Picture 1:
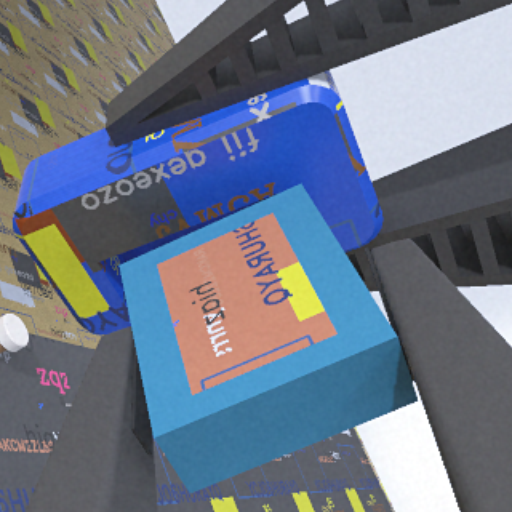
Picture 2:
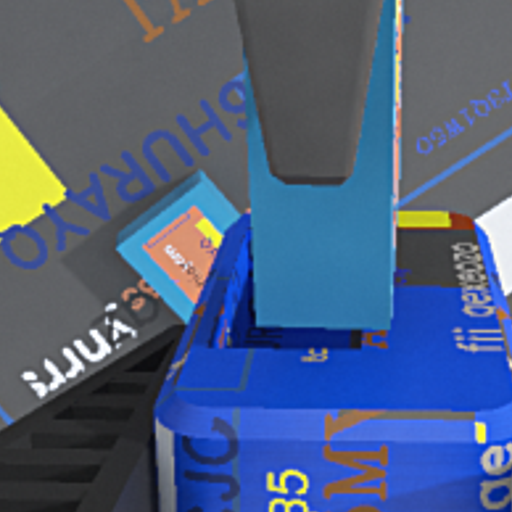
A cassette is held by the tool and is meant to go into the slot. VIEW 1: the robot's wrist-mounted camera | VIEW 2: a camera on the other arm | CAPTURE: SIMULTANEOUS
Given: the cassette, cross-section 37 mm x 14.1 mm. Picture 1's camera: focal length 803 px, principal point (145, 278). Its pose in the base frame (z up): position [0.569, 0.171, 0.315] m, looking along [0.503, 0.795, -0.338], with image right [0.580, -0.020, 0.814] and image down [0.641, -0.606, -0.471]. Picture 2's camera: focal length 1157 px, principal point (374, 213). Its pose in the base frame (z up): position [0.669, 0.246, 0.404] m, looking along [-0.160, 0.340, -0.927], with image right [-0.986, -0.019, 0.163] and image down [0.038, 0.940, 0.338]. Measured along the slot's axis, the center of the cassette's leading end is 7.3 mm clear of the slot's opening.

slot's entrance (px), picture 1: (203, 259)
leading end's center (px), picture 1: (221, 252)
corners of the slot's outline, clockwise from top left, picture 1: (97, 262), (281, 191), (309, 255), (134, 318)
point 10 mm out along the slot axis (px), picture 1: (205, 290)
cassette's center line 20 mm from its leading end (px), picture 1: (247, 315)
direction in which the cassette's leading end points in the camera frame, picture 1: [-0.14, -0.57, 0.81]
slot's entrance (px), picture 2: (296, 283)
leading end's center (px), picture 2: (336, 243)
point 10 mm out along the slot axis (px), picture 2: (296, 207)
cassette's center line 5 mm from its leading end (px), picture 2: (335, 205)
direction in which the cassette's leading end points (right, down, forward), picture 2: [-0.01, 0.89, 0.45]
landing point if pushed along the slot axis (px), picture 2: (335, 300)
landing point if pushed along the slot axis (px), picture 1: (219, 230)
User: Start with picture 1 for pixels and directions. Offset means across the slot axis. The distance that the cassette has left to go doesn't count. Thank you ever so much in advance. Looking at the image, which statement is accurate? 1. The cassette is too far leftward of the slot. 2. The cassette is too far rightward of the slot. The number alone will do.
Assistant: 2
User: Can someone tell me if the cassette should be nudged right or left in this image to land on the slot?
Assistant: It should be nudged left.
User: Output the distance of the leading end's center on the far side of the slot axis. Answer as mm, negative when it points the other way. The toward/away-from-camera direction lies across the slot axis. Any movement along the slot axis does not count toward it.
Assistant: -7
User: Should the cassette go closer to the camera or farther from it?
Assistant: Farther
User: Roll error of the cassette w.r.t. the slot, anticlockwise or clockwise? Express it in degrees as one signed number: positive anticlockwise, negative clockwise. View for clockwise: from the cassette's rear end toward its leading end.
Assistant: -2
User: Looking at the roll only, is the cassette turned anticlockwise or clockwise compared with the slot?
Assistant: clockwise
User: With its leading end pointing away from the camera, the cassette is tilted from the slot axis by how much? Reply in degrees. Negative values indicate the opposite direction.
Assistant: 3
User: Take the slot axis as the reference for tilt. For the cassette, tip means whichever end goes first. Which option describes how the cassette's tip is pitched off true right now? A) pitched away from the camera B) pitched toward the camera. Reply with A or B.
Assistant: A
